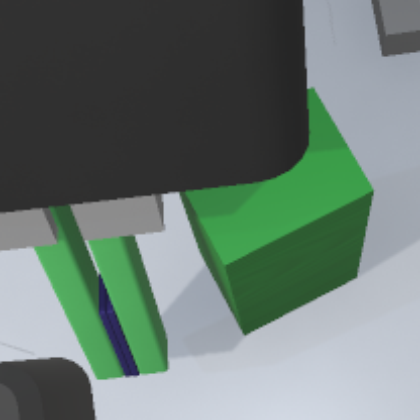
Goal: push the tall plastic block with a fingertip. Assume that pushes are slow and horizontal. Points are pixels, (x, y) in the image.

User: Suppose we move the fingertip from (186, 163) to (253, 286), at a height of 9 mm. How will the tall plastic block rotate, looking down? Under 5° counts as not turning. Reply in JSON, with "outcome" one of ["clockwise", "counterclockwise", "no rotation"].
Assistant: {"outcome": "counterclockwise"}
